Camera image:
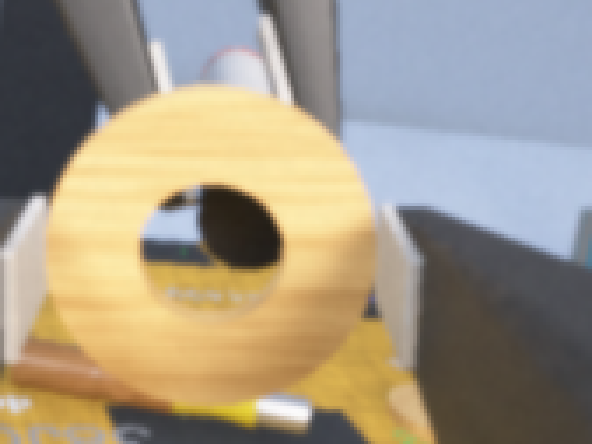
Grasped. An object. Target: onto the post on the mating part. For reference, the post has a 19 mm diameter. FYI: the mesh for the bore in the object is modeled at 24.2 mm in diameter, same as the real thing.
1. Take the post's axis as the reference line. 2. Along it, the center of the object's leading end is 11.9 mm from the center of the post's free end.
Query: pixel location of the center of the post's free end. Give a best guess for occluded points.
(249, 220)
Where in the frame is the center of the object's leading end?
(211, 243)
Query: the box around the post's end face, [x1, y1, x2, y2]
[196, 169, 302, 271]
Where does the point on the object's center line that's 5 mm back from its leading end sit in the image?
(211, 253)
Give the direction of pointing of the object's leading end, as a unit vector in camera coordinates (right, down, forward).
[-0.02, -0.23, 0.97]
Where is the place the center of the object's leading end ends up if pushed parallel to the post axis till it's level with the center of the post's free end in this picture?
(211, 223)
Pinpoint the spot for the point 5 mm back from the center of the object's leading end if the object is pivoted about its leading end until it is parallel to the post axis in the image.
(211, 252)
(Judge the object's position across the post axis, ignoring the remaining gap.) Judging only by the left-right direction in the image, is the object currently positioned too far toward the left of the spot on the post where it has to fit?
Yes
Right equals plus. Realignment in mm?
7 mm
